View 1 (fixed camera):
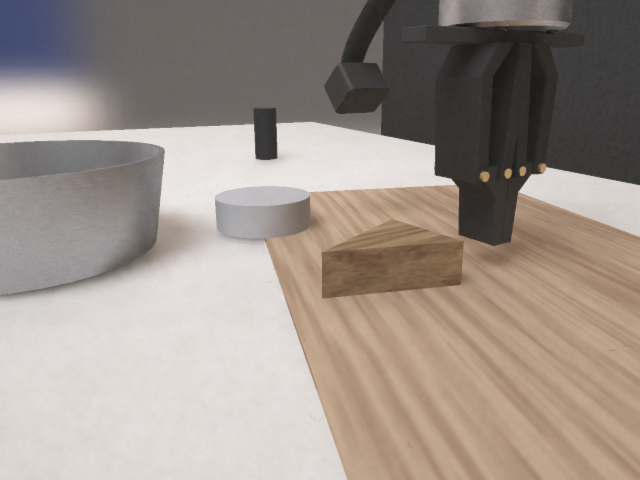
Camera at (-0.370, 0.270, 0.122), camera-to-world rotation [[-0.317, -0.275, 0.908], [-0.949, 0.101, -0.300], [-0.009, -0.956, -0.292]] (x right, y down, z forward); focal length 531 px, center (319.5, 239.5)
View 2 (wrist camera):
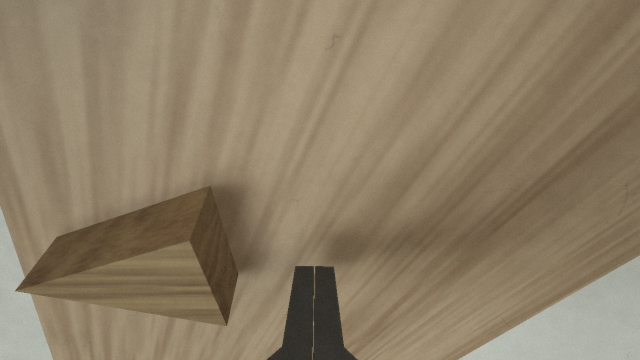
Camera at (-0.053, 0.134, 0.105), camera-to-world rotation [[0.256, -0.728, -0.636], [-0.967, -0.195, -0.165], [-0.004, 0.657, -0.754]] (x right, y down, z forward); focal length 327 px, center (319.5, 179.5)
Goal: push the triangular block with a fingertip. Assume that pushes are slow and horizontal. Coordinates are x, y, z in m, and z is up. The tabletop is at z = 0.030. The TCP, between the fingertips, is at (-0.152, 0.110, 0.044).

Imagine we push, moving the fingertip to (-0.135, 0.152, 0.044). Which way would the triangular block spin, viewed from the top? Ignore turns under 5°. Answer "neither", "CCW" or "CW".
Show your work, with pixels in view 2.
The push goes from (314, 285) to (187, 234).
In view 2, it goes mostly left.
The center of mass is at (158, 261). Projected to the push's height, it's at (154, 269).
The push's line passes above the center of mass.
Pushing left, above the center of mass, turns it counterclockwise.
Answer: CCW

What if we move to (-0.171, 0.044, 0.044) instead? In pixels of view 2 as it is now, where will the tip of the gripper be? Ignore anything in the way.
(457, 332)

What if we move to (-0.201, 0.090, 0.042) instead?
(331, 344)
